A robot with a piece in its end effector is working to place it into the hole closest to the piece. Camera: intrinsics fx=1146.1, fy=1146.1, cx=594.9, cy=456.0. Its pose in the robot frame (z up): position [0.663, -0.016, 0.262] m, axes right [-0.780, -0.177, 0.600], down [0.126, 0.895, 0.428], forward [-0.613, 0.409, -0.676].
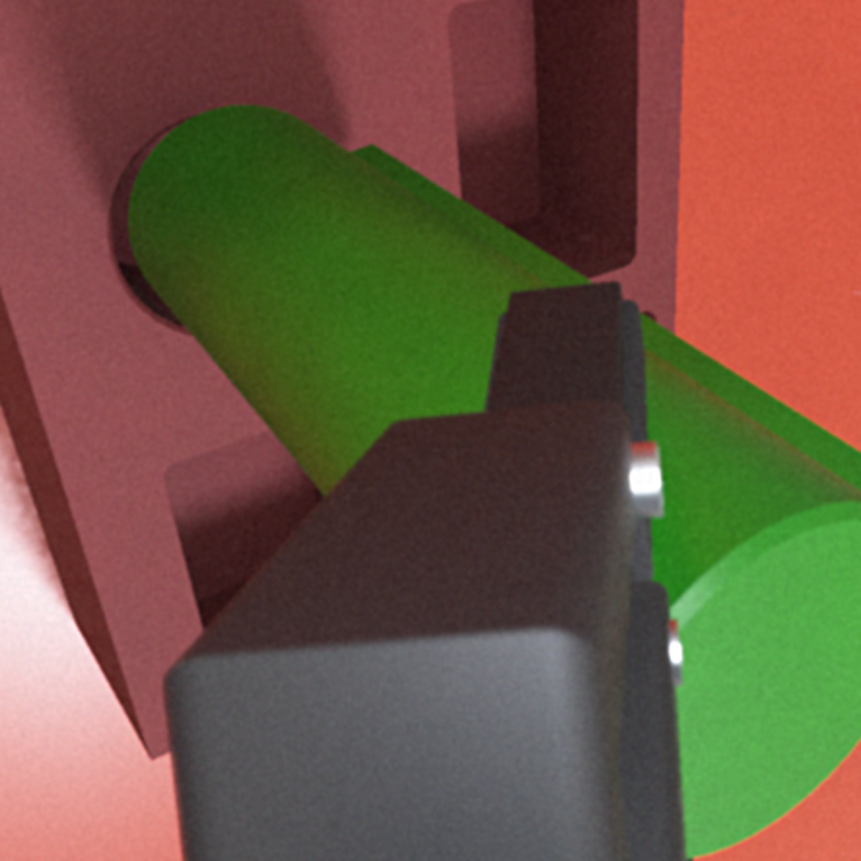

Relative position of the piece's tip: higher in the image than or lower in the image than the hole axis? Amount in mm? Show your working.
Tip at (243, 217), hole at (228, 229)
Gap along the axis ≈ 8.4 mm
Pushed straight in, it lands at (225, 204)
Its miss has a component of 25.0 px toward the top of the picture
Scale that way ≈ 5.25 px/mm
Offset = 25.0 / 5.25 = 4.8 mm
So: 4.8 mm higher
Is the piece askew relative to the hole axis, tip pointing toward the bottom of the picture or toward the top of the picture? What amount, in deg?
1 deg up
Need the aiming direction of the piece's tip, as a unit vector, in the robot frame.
[-0.04, -0.03, -1.00]
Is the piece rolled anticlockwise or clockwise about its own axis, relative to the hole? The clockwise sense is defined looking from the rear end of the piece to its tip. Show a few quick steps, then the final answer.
Across its tip, its midline runs from (122, 262) to (355, 176)
Matched to the hole, that would run from (116, 245) to (358, 192)
So it's rolled about 8° anticlockwise
So: Anticlockwise
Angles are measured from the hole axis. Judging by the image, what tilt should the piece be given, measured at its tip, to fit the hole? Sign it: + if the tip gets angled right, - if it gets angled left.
-3°
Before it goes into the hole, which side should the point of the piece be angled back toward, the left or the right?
It should be angled back toward the left.
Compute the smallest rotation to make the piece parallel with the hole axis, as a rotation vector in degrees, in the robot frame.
[2, -3, 0]
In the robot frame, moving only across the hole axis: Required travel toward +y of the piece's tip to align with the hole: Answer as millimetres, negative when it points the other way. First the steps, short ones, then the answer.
Move to the right ≈ -0.3 mm, along [-0.98, -0.22, 0.00]
Move toward the bottom of the picture ≈ 4.8 mm, along [-0.22, 0.98, 0.00]
y: -0.3 × -0.22 + 4.8 × 0.98 = 4.8 mm
So: +4.8
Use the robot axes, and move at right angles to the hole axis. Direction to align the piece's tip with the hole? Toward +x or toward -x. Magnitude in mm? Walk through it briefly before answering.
Move to the right ≈ -0.3 mm, along [-0.98, -0.22, 0.00]
Move toward the bottom of the picture ≈ 4.8 mm, along [-0.22, 0.98, 0.00]
x: -0.3 × -0.98 + 4.8 × -0.22 = -0.8 mm
So: 0.8 mm -x
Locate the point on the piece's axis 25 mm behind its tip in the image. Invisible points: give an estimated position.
(296, 265)
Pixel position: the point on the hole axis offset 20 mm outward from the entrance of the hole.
(272, 263)
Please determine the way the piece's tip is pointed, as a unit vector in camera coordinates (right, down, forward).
[-0.56, -0.46, 0.69]
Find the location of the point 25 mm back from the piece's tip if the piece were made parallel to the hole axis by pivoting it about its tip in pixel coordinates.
(303, 261)
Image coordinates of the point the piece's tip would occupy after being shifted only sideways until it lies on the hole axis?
(246, 242)
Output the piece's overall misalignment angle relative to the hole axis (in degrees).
3
